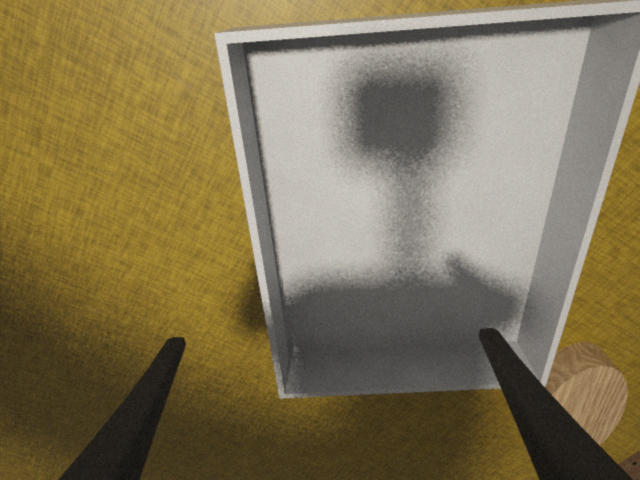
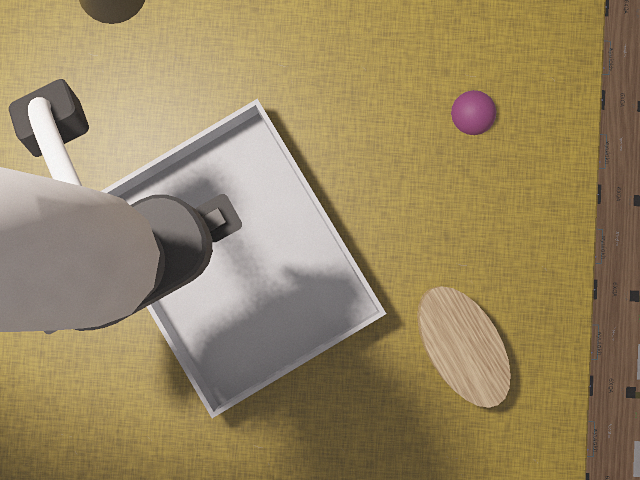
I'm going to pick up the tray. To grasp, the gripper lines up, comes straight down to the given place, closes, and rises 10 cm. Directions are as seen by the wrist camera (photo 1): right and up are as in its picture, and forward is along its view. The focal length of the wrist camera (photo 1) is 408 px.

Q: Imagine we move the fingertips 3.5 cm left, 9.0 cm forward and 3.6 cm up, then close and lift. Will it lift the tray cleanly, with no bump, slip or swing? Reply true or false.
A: true

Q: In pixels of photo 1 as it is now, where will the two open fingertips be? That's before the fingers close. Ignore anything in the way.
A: [175, 238] and [354, 232]

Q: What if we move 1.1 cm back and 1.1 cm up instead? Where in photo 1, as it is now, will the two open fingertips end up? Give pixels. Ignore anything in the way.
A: [173, 315] and [493, 305]

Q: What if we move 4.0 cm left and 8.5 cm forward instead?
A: [163, 303] and [346, 297]
